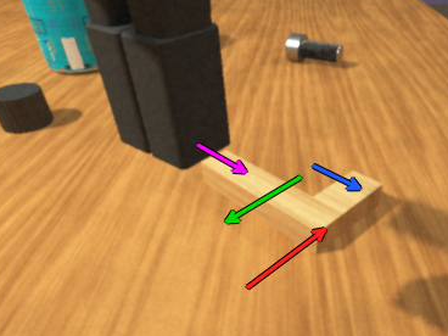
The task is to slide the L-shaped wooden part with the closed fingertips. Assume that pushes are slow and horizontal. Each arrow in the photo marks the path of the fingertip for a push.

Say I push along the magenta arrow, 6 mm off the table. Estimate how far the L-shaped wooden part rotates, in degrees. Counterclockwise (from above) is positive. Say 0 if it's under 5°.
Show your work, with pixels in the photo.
The push goes from [198, 145] to [244, 171].
In the photo, it goes mostly right.
The center of mass is at [288, 197].
The push's line passes through the center of mass.
Pushing right, through the center of mass, slides it with almost no turn.
Answer: 0
